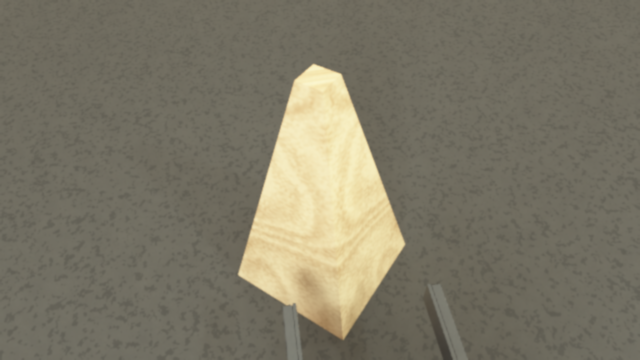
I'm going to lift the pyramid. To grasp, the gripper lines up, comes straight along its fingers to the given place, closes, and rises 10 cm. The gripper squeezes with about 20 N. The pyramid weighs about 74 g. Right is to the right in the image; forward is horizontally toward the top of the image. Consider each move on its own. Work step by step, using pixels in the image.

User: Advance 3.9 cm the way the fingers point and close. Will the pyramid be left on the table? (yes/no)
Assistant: Open fingertips: [285, 219] and [396, 205]
Their height above the table: 3.5 cm
Way in: a finger hits the pyramid at [288, 251].
Answer: yes

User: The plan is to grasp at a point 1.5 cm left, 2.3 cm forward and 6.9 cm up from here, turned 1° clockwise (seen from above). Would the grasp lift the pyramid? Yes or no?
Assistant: Open fingertips: [227, 103] and [393, 88]
Their height above the table: 10.5 cm
Way in: clear.
Between the pads: nothing. They close 2.9 cm to the side of it.
Answer: No
